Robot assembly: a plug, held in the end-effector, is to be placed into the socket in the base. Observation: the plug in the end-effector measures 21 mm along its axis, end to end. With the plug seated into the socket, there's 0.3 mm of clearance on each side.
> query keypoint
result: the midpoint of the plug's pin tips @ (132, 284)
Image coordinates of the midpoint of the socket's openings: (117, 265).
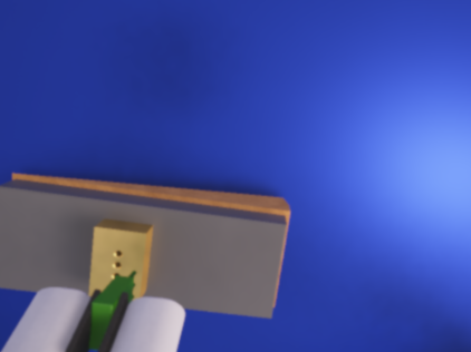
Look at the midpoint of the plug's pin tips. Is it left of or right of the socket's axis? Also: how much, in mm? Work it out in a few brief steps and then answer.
Leading end at (132, 284), socket at (117, 265)
Gap along the axis ≈ 10.2 mm
Pushed straight in, it lands at (143, 268)
Its miss has a component of 25.8 px right
Scale that way ≈ 3.49 px/mm
Offset = 25.8 / 3.49 = 7.4 mm
So: 7.4 mm right

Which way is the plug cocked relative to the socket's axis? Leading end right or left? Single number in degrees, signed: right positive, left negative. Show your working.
Leading end at (132, 284)
20 mm back along its center line: (102, 324)
If it were straight, that would be at (106, 325)
The difference has a component of 3.8 px left
At about 4.56 px/mm, that's 3.8 / 4.56 = 0.8 mm
Its back end leans asin(0.8 / 20) = 2° that way, so its leading end points right
So: 2

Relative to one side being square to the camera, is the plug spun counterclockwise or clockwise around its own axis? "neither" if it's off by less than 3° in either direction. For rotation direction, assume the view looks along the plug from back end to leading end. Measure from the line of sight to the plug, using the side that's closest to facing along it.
counterclockwise

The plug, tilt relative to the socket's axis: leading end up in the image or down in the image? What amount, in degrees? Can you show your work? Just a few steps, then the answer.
Leading end at (132, 284)
20 mm back along its center line: (102, 324)
If it were straight, that would be at (106, 325)
The difference has a component of 0.8 px up in the image
At about 4.06 px/mm, that's 0.8 / 4.06 = 0.2 mm
Its back end leans asin(0.2 / 20) = 1° that way, so its leading end points down in the image
So: 1° down

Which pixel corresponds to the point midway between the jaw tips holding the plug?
(113, 303)

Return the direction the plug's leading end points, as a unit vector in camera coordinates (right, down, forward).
[-0.02, -0.18, 0.98]

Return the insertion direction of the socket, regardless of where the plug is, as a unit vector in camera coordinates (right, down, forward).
[-0.06, -0.19, 0.98]

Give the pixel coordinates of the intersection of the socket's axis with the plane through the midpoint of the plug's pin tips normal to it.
(104, 281)
